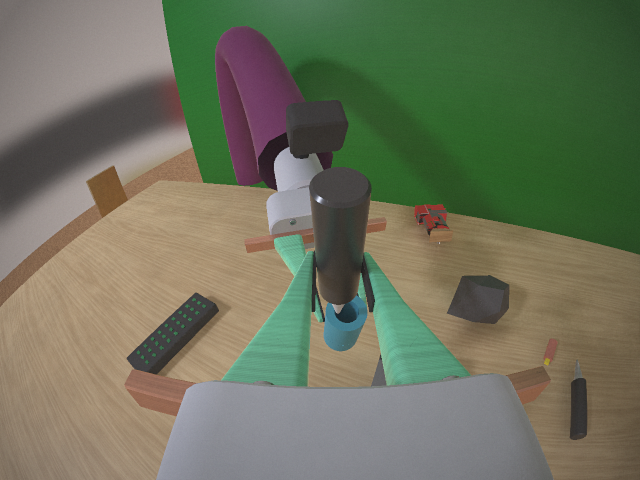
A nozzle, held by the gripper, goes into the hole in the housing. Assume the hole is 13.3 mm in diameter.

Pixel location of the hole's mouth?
(346,311)
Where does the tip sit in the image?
(337,311)
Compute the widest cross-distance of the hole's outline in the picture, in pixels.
25 px
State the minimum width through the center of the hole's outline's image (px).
23 px
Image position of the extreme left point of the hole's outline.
(334,308)
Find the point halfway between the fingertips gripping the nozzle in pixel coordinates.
(338,256)
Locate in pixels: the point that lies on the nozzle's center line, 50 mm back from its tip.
(339,256)
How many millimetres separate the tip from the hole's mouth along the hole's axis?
3.0 mm
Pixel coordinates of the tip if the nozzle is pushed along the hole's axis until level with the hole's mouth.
(337,313)
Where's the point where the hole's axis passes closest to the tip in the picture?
(347,309)
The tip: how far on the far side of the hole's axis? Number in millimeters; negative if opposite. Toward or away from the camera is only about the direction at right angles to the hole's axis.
-2.5
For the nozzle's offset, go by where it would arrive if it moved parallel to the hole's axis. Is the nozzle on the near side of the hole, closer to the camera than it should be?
Yes
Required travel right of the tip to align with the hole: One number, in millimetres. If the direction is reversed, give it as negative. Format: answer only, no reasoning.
4.5
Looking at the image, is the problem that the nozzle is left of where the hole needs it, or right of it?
It's left of it.
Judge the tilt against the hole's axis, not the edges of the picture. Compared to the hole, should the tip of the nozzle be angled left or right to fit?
Left.
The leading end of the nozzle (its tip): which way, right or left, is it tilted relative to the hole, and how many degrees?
Right, 3°
